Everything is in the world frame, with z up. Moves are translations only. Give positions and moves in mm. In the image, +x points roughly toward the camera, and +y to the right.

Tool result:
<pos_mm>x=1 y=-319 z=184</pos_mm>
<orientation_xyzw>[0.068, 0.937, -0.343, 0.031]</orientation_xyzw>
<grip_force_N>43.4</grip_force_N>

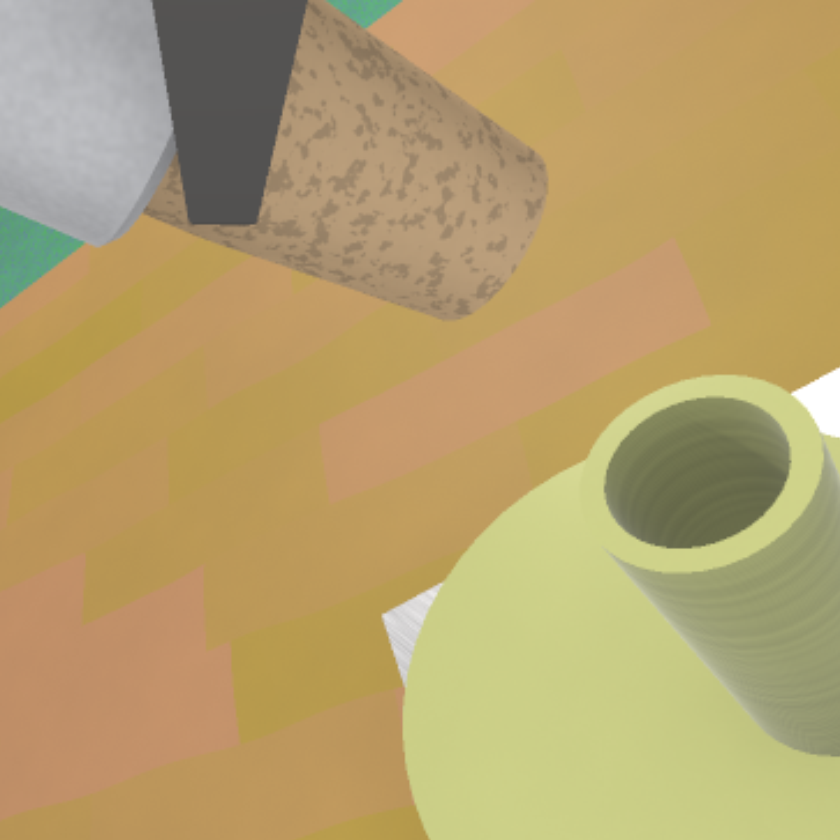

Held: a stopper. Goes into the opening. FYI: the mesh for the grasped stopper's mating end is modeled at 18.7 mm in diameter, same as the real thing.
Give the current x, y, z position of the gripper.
x=1 y=-319 z=184
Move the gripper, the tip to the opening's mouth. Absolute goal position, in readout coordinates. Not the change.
x=0 y=-315 z=137
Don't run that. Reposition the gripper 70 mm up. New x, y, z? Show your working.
Now at x=1 y=-319 z=184
Move by x=0 y=0 z=70
x: 1 + 0 = 1
y: -319 + 0 = -319
z: 184 + 70 = 254
Answer: x=1 y=-319 z=254
